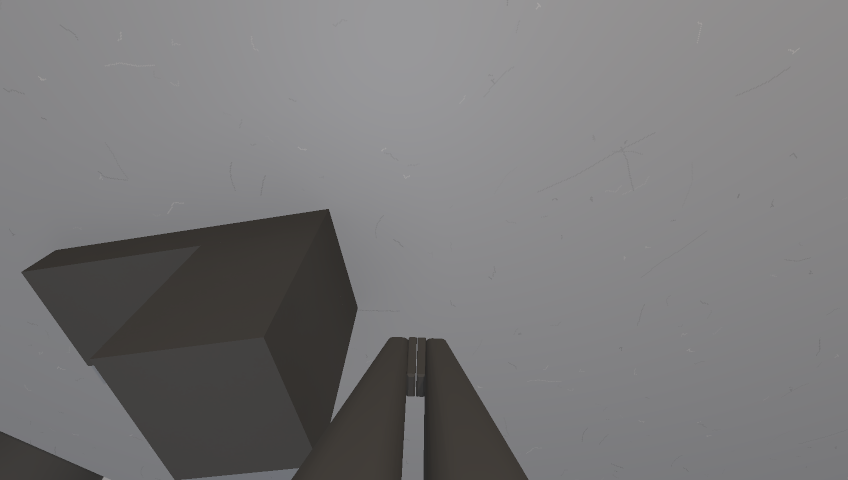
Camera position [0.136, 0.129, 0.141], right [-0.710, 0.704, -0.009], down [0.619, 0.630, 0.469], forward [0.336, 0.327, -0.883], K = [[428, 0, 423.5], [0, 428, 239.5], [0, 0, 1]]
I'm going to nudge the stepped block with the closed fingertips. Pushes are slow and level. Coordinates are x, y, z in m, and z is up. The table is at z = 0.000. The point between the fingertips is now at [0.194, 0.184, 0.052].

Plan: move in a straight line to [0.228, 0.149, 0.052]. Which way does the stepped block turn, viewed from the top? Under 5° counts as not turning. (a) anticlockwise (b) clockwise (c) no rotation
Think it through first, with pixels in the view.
The push goes from [417, 347] to [238, 341].
In the view, it goes mostly left.
The center of mass is at [228, 317]. Projected to the push's height, it's at [192, 372].
The push's line passes above the center of mass.
Pushing left, above the center of mass, turns it counterclockwise.
Answer: a
